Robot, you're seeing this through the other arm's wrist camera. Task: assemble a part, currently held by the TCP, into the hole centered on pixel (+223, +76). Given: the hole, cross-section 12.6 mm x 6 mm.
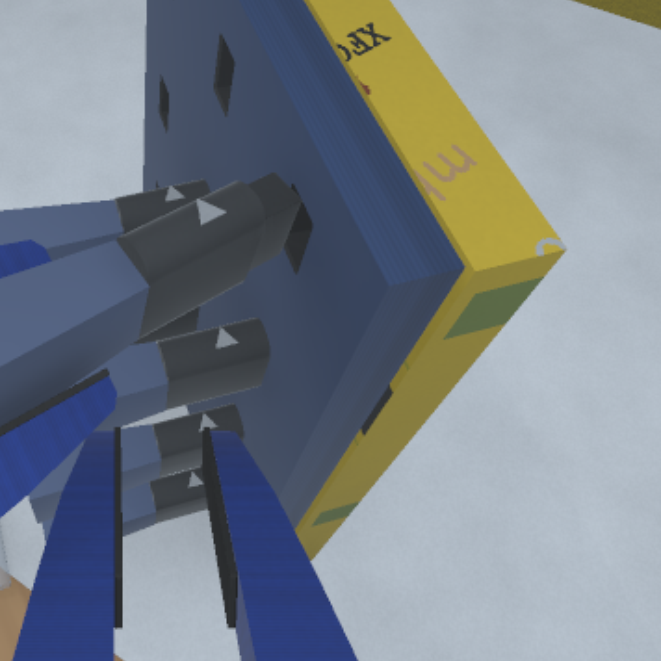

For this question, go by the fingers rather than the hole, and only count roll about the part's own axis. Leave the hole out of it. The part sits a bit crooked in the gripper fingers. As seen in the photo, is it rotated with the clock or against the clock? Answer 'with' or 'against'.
against

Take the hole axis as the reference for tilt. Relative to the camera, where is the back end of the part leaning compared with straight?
Toward the camera

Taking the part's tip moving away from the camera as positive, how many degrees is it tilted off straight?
17°

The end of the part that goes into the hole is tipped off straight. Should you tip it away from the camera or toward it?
toward

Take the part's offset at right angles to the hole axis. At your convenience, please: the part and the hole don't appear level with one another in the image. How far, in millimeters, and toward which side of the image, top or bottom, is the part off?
Toward the bottom, 21.2 mm

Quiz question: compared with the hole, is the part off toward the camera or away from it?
Toward it

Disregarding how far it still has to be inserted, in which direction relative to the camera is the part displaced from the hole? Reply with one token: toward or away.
toward

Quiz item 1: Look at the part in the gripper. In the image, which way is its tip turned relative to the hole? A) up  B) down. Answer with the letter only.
A

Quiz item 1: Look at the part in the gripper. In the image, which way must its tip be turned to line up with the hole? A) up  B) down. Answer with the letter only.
B

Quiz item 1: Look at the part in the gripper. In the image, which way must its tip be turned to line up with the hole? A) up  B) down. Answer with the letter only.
B
